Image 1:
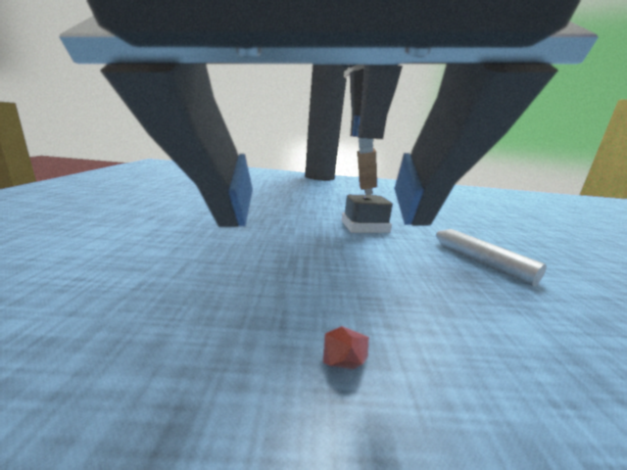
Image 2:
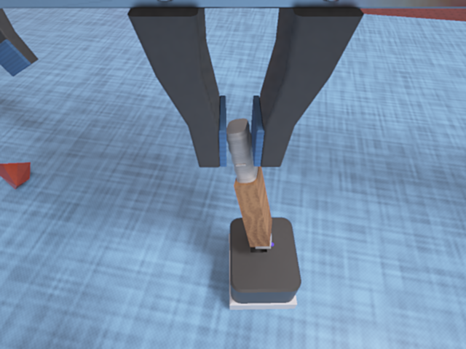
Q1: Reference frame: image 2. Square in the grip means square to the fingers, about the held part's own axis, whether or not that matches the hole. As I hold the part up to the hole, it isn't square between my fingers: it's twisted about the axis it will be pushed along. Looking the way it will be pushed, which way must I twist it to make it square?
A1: Counterclockwise
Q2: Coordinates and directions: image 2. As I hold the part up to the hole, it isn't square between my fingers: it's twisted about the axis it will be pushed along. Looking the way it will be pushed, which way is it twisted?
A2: Clockwise
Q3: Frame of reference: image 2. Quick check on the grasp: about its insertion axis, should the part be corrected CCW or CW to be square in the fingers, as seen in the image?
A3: CCW
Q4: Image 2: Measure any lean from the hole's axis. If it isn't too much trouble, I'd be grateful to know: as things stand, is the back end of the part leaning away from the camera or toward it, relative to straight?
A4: Away
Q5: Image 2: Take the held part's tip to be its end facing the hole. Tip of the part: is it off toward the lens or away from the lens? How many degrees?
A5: Toward the lens, 13°
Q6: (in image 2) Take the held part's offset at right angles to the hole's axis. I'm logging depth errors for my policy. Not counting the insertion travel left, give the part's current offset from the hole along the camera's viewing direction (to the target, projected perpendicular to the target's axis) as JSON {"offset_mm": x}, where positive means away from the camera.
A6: {"offset_mm": -1}
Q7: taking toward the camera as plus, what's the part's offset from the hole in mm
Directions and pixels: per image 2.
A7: +1 mm
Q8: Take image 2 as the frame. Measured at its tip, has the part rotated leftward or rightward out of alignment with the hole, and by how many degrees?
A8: Rightward, 16°
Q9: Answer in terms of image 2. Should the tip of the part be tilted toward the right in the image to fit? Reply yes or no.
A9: no
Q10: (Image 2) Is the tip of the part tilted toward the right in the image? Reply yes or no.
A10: yes
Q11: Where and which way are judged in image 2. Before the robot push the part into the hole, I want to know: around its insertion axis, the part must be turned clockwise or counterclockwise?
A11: Counterclockwise
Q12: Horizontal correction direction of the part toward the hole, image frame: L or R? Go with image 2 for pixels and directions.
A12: L
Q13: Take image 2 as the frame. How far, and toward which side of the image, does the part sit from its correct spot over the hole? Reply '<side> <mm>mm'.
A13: right 3mm
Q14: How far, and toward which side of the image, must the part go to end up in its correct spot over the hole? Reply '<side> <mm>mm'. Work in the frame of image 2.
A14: left 3mm
